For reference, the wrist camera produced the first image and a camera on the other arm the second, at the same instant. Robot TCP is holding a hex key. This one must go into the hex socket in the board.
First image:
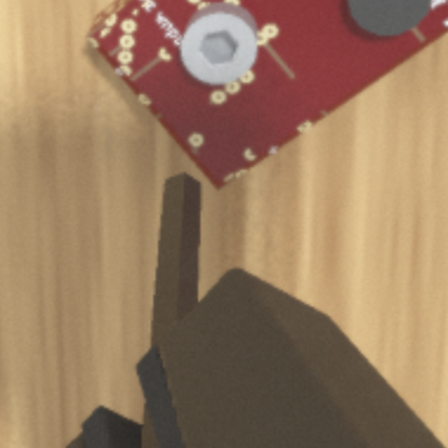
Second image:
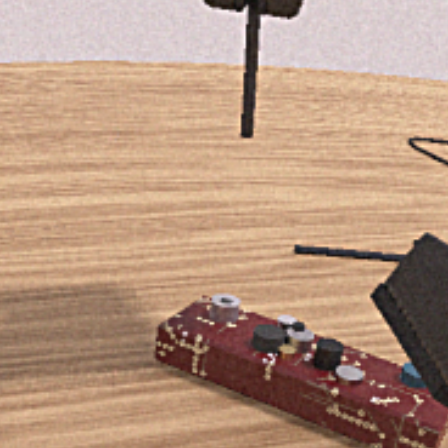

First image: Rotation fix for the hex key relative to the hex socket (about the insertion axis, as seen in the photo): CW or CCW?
CW
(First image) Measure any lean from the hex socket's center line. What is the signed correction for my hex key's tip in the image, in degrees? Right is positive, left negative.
3°
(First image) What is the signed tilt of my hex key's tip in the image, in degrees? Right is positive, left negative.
-3°
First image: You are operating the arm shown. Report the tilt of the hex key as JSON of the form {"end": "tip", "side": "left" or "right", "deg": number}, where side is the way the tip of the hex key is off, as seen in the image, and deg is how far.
{"end": "tip", "side": "left", "deg": 3}
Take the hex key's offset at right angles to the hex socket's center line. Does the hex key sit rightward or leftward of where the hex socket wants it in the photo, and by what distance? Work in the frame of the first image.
Leftward, 0.7 mm
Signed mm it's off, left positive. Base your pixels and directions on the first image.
0.7 mm
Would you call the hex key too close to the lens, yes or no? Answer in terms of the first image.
Yes
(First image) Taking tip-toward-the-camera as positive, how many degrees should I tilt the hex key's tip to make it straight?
-3 degrees
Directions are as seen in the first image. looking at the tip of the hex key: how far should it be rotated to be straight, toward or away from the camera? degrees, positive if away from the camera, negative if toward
+3°
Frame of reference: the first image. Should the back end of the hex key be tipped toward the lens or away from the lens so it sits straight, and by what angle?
Toward the lens, 3°
